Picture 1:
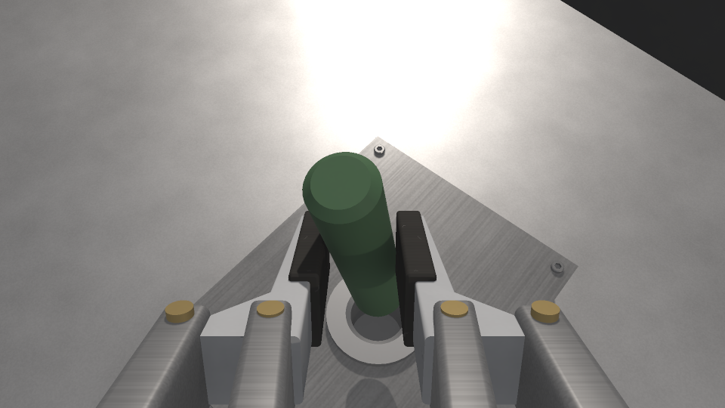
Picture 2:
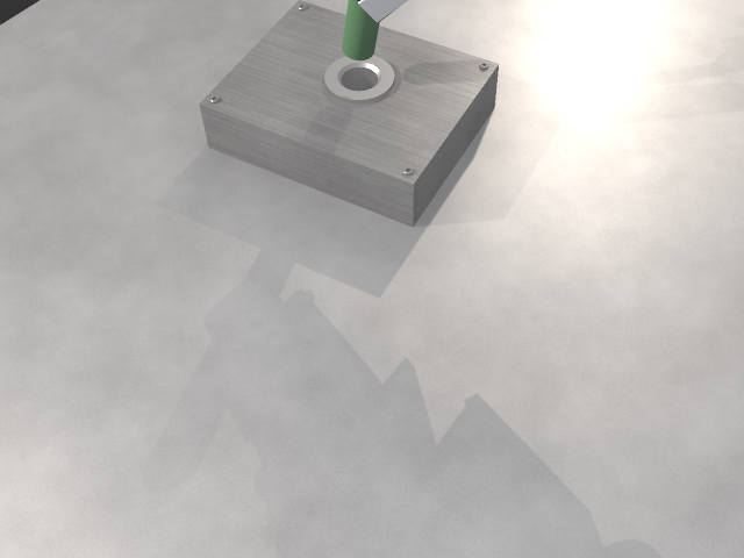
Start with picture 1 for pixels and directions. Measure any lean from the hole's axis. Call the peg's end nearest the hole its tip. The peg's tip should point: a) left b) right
a

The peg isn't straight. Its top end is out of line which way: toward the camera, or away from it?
toward

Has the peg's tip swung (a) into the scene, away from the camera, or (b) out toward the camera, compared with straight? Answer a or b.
a

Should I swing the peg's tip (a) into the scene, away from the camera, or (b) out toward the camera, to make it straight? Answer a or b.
b
